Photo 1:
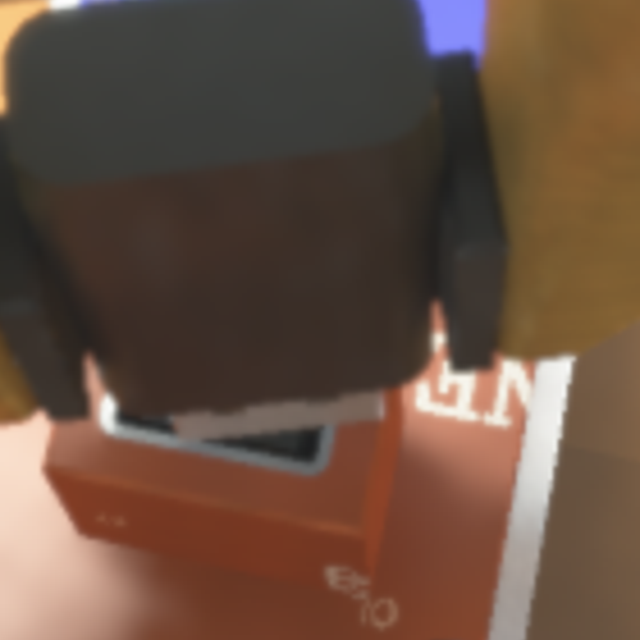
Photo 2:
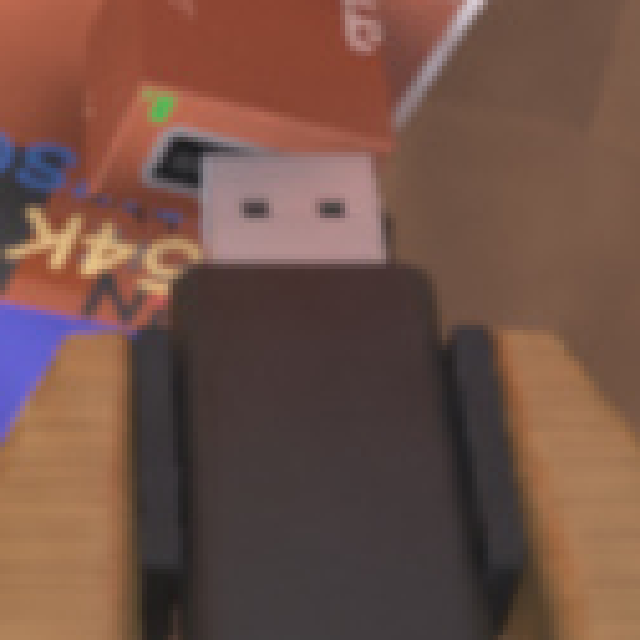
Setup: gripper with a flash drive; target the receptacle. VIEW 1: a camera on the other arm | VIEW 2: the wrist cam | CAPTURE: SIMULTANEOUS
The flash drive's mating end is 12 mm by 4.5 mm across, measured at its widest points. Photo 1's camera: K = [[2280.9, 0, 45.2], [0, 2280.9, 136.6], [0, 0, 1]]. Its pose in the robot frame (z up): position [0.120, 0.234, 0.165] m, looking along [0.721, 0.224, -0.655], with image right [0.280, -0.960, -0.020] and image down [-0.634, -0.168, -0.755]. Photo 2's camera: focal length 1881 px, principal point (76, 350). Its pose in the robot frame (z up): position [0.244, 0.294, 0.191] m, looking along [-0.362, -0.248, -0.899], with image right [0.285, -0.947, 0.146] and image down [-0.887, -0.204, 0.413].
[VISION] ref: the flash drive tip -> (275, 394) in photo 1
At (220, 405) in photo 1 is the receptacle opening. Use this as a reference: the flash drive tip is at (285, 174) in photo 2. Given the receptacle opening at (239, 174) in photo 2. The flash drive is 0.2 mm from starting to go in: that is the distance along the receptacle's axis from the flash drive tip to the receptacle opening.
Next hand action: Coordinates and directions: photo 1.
Twist the flash drive 18.7° clockwise, as seen from its back end. Shift the flash drive 3.3 mm to the left. Then guide it straight in.
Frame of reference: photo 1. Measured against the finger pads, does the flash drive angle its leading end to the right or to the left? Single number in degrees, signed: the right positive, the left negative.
0.0
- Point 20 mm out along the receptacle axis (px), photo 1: (191, 296)
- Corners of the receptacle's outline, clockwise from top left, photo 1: (128, 347), (332, 386), (316, 465), (110, 423)
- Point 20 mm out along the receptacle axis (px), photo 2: (256, 390)
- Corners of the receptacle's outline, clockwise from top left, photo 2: (172, 131), (331, 171), (304, 214), (148, 177)
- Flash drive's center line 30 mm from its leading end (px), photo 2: (319, 516)
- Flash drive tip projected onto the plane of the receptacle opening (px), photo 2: (285, 172)
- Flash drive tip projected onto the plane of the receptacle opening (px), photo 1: (275, 395)
